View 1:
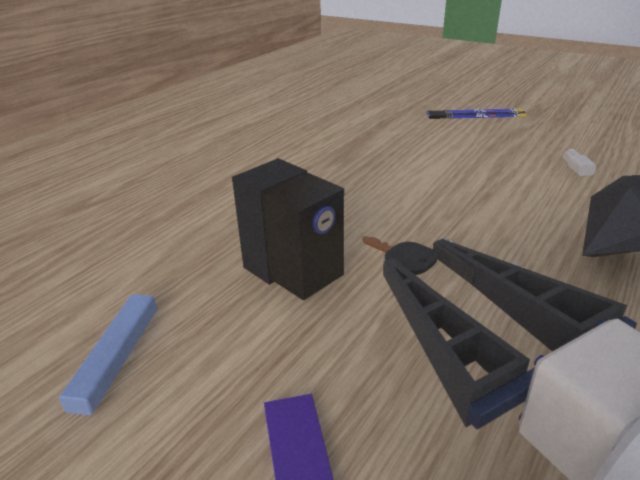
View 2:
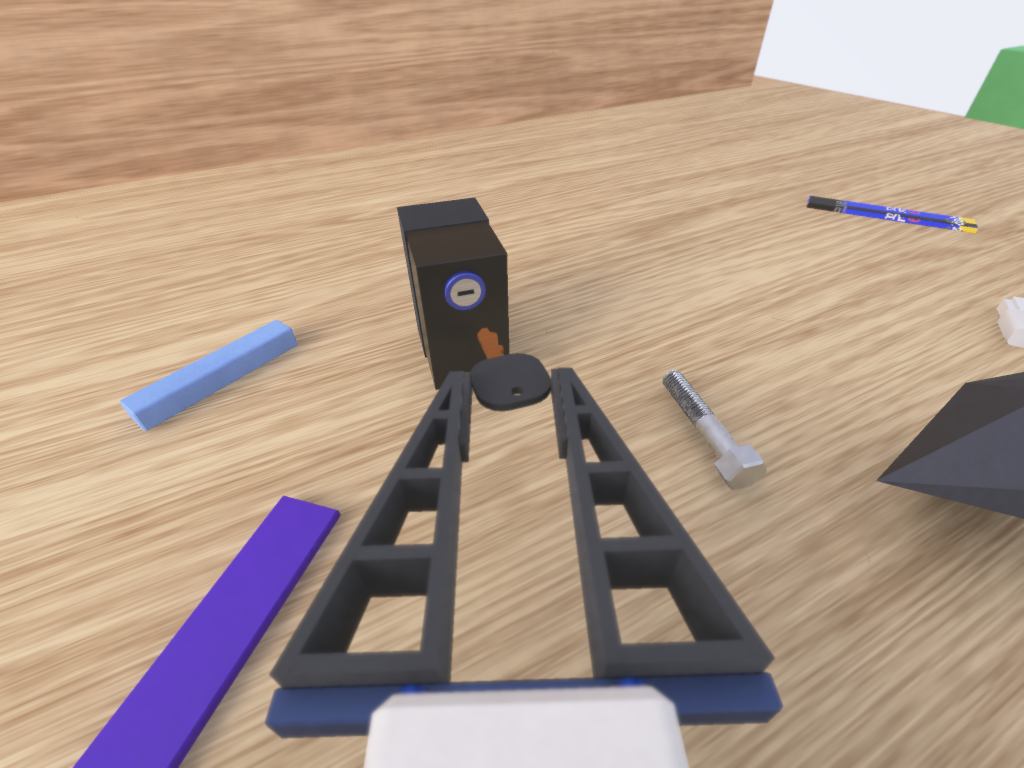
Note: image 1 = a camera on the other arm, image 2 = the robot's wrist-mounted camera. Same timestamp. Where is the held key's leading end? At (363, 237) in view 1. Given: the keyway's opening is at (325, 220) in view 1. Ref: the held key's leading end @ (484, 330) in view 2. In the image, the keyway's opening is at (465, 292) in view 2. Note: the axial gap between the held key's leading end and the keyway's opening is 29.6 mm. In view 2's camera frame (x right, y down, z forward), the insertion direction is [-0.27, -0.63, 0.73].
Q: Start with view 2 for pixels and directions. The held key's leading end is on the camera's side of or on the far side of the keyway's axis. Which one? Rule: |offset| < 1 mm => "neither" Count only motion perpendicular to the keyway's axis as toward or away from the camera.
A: neither
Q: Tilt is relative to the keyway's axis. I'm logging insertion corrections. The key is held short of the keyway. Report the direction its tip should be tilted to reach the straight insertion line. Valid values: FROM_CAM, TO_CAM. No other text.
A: TO_CAM
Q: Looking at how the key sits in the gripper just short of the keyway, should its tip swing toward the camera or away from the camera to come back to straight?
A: Its tip should swing 2° toward the camera.
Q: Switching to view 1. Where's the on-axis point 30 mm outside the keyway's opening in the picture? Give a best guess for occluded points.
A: (363, 239)
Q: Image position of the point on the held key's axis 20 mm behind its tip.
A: (392, 249)
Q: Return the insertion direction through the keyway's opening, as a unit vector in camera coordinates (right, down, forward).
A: [-0.70, -0.38, 0.60]
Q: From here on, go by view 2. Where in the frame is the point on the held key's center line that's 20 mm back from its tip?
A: (499, 360)
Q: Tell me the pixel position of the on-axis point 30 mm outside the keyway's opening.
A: (482, 332)
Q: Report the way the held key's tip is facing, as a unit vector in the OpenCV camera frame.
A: [-0.30, -0.59, 0.75]
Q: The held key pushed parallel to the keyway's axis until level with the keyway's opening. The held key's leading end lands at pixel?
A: (467, 291)
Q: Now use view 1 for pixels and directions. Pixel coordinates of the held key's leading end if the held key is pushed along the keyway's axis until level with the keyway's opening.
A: (326, 219)
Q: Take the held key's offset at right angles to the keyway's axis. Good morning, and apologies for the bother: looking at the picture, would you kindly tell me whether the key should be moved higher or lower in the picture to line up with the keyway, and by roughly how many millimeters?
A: Lower, by 1.0 mm
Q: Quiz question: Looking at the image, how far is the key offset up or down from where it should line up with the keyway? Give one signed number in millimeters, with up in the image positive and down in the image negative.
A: +1.0 mm
